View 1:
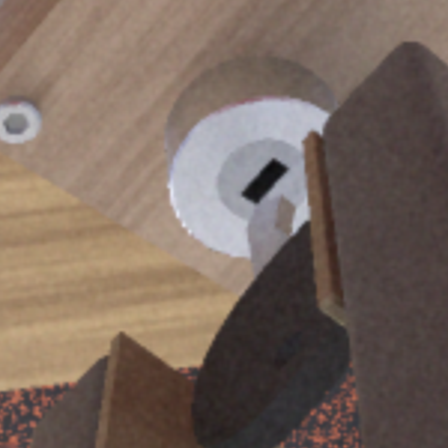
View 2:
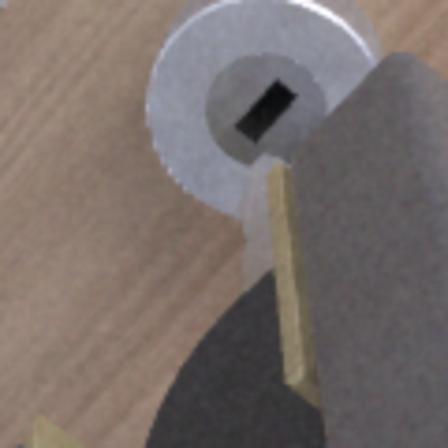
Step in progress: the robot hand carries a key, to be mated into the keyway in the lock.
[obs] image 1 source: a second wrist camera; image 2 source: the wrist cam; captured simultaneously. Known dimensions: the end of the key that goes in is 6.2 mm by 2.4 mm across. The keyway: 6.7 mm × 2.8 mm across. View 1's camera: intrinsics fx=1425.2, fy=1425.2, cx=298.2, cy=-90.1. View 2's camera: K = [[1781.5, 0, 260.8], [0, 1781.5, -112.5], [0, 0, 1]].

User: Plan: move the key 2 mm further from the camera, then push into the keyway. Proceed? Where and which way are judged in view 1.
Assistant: No. Swing the key's rear end 14.1 deg further from the camera, pivoting on its tip. Then make that move, and slide it straight in.
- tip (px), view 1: (268, 205)
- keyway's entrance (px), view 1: (264, 181)
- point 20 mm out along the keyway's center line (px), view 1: (286, 276)
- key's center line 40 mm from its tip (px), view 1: (300, 354)
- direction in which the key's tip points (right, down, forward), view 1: [-0.09, -0.14, 0.99]
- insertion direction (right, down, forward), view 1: [-0.15, -0.37, 0.92]
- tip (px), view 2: (266, 167)
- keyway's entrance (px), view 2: (266, 111)
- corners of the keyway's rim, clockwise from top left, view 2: (276, 78), (298, 96), (255, 144), (233, 126)
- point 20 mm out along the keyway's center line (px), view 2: (251, 184)
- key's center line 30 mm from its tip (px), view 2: (262, 382)
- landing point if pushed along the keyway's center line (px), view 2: (272, 134)
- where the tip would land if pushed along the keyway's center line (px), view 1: (259, 165)
